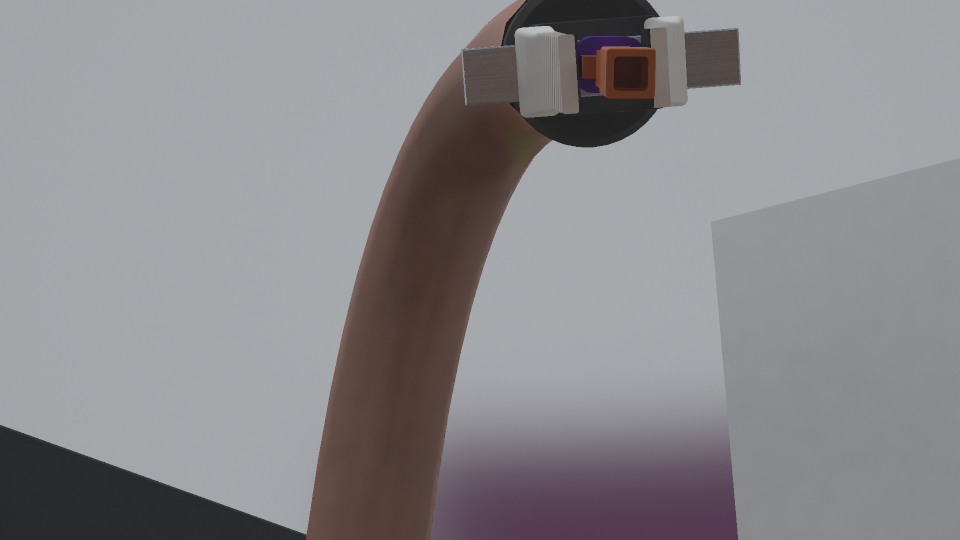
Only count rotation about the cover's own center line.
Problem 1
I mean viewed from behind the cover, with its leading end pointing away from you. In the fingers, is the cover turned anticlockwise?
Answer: yes
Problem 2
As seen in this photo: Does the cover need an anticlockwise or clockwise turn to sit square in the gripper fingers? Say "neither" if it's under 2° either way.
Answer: anticlockwise
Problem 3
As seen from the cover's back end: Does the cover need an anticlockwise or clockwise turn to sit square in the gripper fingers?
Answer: clockwise
